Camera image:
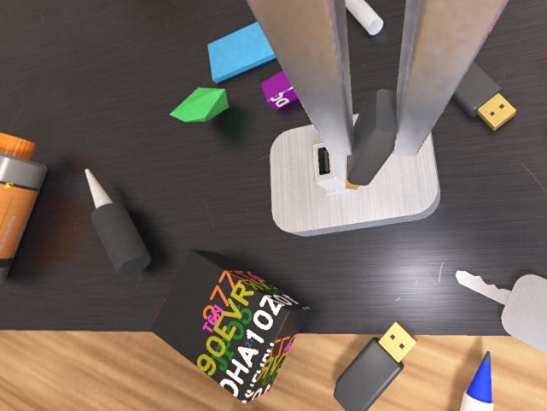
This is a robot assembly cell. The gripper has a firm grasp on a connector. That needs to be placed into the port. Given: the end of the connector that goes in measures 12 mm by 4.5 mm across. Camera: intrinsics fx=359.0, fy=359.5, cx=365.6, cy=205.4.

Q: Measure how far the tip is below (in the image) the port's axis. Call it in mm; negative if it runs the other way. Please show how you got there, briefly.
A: Tip at [351, 173], port at [323, 160]
Gap along the axis ≈ 18.9 mm
Pushed straight in, it lands at [366, 187]
Its miss has a component of 30.1 px down in the image
Scale that way ≈ 2.28 px/mm
Offset = 30.1 / 2.28 = 13.2 mm
Answer: 13.2
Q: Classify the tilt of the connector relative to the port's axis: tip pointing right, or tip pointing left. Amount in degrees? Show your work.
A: Tip at [351, 173]
30 mm back along its center line: [373, 134]
If it were straight, that would be at [318, 143]
The difference has a component of 50.8 px right
At about 3.37 px/mm, that's 50.8 / 3.37 = 15.1 mm
Its tail end leans asin(15.1 / 30) = 30° that way, so its tip points left
Answer: 30° left
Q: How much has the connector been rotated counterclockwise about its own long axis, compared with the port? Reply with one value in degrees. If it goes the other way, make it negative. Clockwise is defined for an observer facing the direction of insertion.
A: -7
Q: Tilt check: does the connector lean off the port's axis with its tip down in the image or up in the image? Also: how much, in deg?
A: 5° down
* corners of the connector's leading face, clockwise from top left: [346, 157], [358, 159], [357, 190], [344, 188]
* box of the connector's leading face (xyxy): [344, 157, 358, 190]
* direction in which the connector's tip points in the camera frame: [-0.25, 0.29, 0.92]
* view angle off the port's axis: 30°
